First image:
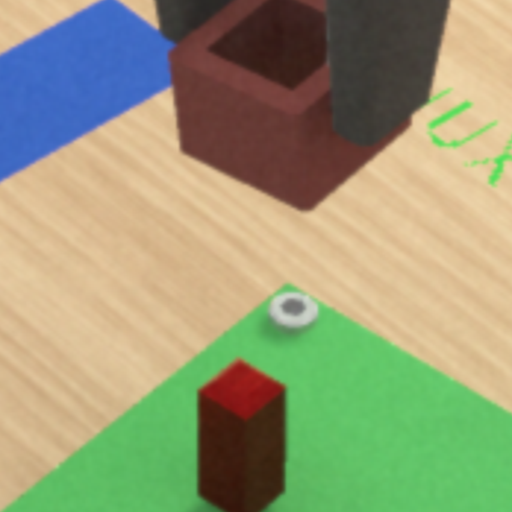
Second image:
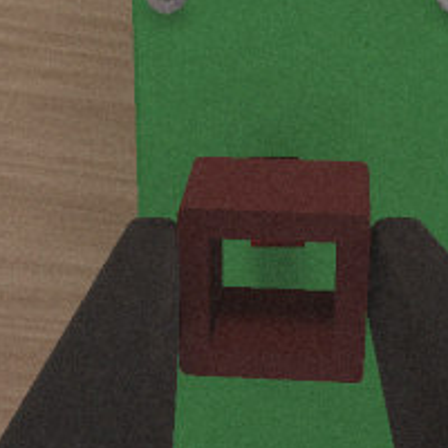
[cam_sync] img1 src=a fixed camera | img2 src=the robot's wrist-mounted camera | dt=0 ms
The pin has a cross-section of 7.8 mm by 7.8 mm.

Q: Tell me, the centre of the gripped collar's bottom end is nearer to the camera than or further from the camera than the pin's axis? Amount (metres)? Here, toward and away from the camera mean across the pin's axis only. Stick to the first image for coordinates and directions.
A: 0.0094 m further
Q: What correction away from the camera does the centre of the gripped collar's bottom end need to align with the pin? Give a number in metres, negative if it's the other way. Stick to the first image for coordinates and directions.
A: -0.0094
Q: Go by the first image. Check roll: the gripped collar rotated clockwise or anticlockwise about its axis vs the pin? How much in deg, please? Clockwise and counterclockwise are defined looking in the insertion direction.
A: 0°
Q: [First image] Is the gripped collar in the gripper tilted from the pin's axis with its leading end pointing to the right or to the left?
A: right
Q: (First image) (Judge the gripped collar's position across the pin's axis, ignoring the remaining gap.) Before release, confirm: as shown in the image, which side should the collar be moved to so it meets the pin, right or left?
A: Left
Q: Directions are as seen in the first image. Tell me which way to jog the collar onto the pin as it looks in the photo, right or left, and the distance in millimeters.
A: Left, 6.0 millimeters
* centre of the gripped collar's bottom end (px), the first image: [296, 138]
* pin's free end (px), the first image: [242, 378]
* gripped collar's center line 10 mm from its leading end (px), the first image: [288, 75]
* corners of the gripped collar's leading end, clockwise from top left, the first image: [176, 152], [285, 64], [415, 125], [307, 216]
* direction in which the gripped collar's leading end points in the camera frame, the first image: [0.15, 0.81, 0.57]
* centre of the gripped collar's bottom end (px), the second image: [279, 237]
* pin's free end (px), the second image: [278, 226]
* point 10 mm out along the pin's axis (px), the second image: [281, 253]
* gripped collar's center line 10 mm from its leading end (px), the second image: [274, 275]
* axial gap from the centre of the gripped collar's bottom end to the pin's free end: 0.0312 m
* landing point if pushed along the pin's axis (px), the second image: [270, 154]
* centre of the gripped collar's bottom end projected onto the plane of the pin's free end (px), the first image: [292, 326]
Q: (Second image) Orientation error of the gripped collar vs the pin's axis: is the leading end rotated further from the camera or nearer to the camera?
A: nearer
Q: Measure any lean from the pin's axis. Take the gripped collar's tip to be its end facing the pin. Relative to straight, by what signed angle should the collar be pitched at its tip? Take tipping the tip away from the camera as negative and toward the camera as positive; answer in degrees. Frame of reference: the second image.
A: -2°
